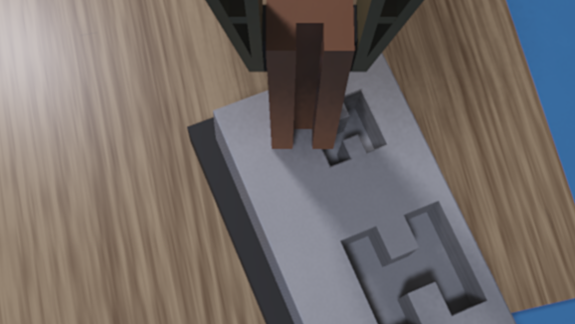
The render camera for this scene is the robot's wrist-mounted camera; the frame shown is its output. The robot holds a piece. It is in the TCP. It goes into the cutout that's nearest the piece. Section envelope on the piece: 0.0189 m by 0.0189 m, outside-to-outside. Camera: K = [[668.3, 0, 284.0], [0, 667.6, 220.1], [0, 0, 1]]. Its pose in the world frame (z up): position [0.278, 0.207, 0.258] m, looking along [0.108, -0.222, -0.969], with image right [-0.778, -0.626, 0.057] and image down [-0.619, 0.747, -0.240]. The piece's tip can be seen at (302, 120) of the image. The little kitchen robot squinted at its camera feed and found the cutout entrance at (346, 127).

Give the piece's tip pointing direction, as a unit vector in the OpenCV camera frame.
[0.00, 0.23, 0.97]
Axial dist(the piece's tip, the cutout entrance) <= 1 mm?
yes
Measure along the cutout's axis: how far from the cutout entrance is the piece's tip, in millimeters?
0.8 mm
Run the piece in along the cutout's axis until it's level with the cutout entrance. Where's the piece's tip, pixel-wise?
(302, 121)
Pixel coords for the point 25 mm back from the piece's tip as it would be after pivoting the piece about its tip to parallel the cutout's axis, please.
(309, 84)
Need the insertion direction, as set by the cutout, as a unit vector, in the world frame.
[0.00, 0.00, -1.00]
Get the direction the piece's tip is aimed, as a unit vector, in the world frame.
[-0.04, -0.05, -1.00]
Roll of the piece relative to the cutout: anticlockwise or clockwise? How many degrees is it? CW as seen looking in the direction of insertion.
23.0° clockwise
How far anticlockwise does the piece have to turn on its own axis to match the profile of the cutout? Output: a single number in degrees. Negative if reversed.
+23.0
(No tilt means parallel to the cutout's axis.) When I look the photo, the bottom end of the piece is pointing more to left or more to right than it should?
right
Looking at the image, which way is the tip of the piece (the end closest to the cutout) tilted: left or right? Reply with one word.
right
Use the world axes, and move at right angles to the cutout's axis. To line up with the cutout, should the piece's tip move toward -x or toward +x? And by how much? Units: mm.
11.9 mm -x
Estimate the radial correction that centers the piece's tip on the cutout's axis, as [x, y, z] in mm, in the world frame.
[-11.9, -7.3, 0.0]
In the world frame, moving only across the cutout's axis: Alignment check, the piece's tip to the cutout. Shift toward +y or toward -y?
-y
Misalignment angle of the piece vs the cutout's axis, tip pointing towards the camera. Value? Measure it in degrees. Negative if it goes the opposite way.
-1.7
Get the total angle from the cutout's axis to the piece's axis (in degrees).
3.4
